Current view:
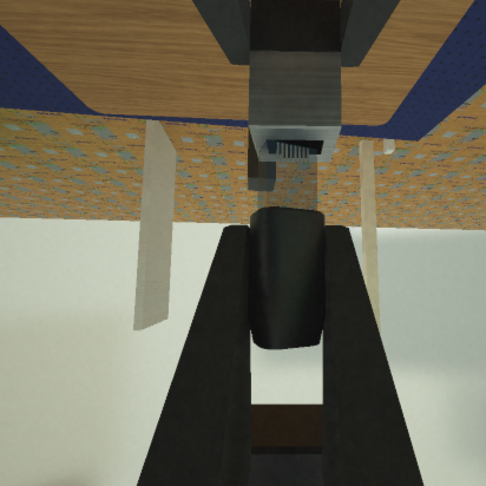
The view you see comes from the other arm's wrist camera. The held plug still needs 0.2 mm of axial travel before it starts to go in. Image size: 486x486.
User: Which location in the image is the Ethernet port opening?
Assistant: (295,147)
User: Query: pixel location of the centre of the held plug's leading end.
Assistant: (287,149)
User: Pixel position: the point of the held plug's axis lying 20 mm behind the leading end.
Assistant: (286,236)
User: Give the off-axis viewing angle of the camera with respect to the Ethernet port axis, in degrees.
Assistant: 65
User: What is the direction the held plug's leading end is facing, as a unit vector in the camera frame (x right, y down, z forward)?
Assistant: [0.00, -0.99, 0.10]
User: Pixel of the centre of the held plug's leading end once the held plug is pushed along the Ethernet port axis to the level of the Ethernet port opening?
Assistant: (287,148)
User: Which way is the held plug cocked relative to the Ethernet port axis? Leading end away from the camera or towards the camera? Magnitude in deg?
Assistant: 0 degrees
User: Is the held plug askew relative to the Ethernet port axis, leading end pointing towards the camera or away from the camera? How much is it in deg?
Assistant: 0 degrees
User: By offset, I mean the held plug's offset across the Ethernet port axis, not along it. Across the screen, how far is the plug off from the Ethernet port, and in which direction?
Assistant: 1.7 mm to the left
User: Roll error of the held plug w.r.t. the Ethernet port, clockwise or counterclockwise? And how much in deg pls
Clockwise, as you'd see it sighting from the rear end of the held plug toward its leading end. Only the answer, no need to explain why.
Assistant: 23 degrees clockwise
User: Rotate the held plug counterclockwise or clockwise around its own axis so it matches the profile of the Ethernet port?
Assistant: Counterclockwise
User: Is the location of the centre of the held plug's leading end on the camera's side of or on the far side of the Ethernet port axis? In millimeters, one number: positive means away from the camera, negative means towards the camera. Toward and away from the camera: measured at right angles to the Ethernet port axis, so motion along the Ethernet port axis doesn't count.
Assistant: 0.6
